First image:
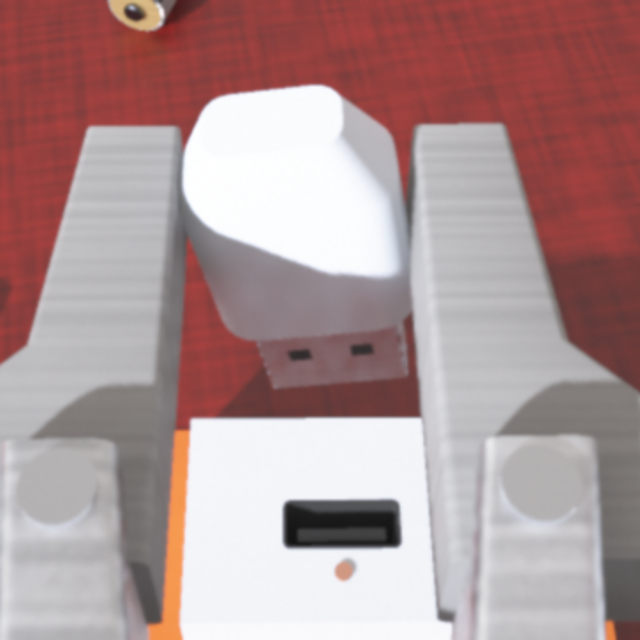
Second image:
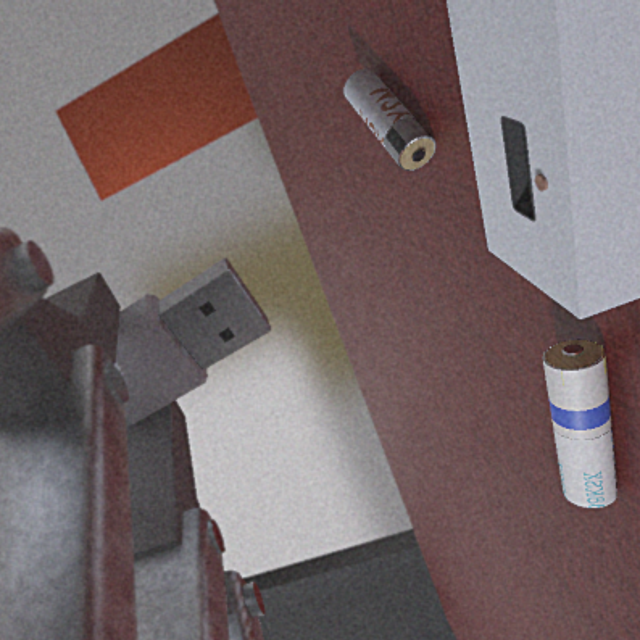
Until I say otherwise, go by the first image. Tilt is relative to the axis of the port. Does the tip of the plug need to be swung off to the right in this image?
No.
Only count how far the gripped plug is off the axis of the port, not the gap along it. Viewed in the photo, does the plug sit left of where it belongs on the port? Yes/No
Yes
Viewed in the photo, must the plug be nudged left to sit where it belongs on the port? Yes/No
No
